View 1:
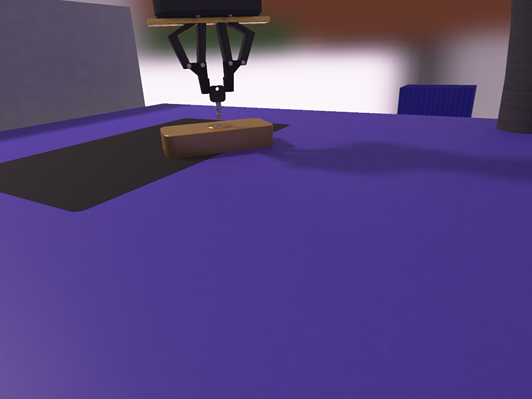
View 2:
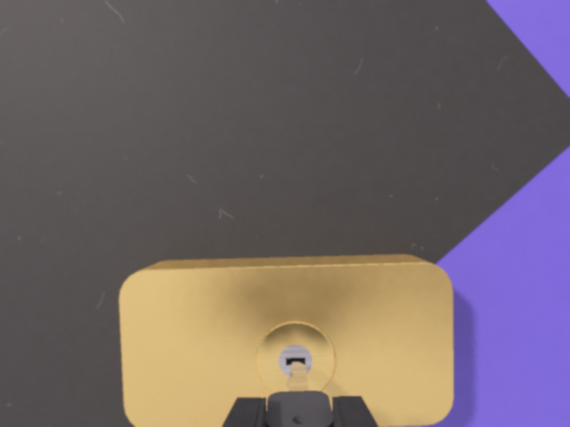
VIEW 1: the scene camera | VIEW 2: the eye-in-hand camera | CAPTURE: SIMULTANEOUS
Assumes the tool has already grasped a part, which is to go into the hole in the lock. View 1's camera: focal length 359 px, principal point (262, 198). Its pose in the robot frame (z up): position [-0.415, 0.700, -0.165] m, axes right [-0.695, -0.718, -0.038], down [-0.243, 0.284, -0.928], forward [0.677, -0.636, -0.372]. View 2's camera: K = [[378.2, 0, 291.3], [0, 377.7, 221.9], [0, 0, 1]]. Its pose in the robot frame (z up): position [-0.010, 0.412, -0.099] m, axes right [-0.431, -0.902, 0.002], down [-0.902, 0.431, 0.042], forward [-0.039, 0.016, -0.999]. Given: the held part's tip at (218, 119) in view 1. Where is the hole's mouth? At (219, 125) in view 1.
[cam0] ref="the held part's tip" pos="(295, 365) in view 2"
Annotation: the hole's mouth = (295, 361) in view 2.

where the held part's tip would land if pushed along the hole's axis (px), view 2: (295, 358)

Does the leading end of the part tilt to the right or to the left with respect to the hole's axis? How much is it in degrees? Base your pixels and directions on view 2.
left, 1°

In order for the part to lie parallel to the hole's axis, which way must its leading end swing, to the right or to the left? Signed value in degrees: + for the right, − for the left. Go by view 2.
1
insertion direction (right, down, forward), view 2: [0.00, -0.04, 1.00]
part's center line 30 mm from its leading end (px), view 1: (217, 94)

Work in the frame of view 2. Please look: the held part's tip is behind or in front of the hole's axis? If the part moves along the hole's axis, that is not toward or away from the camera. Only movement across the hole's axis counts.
in front

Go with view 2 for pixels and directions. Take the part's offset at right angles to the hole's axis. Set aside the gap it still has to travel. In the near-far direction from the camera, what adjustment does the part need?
Move it farther from the camera.
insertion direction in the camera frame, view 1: [0.04, 0.93, 0.37]

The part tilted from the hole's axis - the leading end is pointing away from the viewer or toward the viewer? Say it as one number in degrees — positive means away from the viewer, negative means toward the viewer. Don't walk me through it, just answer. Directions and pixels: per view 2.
-3

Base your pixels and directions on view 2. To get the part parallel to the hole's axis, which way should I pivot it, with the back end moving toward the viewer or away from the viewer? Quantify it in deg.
toward, 3°
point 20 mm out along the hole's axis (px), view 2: (296, 386)
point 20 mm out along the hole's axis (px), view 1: (218, 108)
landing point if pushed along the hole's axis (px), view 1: (219, 125)
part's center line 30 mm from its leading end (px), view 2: (299, 412)
